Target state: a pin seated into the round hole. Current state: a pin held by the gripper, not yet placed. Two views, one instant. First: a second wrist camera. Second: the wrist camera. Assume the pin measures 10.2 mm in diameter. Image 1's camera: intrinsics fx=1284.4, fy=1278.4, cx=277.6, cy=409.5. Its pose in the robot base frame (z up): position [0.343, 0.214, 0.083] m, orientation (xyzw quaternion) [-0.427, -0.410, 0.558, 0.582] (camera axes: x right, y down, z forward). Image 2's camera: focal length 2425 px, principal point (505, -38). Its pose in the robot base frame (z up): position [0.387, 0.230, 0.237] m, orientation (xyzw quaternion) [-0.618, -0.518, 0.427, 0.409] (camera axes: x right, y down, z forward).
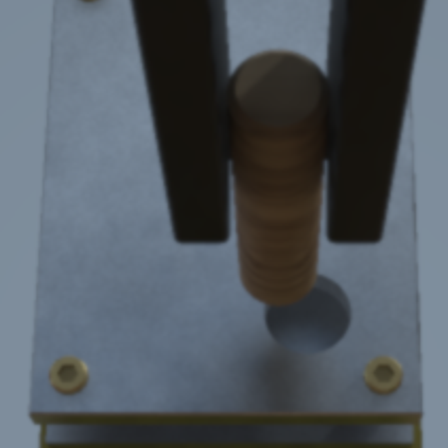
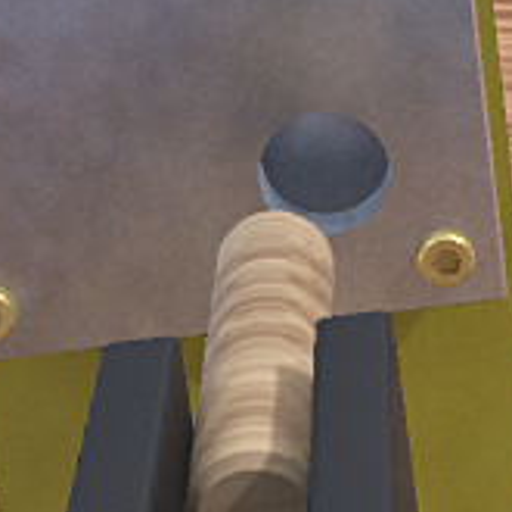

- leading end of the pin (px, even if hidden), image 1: (278, 272)
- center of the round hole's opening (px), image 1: (307, 312)
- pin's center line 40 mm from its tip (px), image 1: (278, 113)
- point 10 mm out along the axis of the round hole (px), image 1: (309, 285)
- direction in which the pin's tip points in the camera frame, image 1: [0.00, 0.30, 0.95]
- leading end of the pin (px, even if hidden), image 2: (275, 260)
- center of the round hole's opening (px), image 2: (324, 174)
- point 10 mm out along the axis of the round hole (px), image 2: (323, 216)
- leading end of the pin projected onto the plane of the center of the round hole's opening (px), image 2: (281, 188)
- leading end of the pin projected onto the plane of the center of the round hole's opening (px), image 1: (278, 318)

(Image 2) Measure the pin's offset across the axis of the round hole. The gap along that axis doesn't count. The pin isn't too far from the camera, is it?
Yes, it is.

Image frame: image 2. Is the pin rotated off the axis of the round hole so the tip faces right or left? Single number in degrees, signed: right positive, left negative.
0.0

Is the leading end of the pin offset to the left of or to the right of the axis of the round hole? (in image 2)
left

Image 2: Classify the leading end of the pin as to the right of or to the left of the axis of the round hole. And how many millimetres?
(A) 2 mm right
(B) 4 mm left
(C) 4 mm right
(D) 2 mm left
B
